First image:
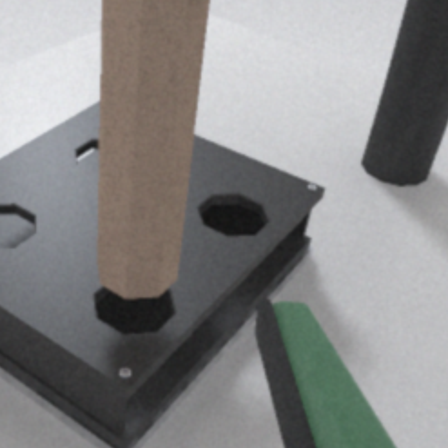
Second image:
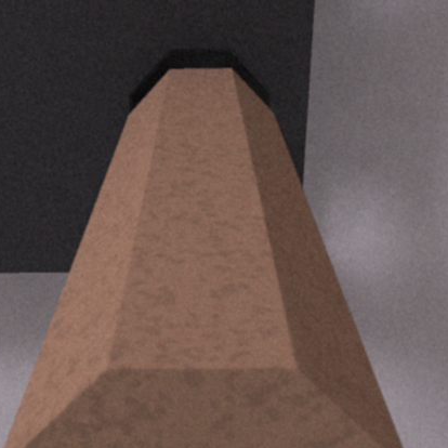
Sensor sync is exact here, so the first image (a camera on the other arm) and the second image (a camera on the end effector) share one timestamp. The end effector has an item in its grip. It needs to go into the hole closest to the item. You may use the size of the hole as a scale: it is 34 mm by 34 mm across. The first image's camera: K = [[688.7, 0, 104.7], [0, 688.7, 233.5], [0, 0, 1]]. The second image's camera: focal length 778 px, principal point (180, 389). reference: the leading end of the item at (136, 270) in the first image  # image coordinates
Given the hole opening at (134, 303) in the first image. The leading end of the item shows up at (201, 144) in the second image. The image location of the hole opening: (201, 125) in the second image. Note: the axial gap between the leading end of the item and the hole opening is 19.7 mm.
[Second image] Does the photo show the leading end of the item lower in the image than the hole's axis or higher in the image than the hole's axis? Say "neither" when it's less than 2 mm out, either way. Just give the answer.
neither
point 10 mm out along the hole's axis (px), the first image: (135, 287)
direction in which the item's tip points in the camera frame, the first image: [-0.02, 0.77, 0.64]
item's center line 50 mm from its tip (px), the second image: (201, 214)
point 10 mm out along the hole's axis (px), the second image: (201, 134)
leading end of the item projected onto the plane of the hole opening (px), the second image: (201, 125)
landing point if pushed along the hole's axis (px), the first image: (134, 303)
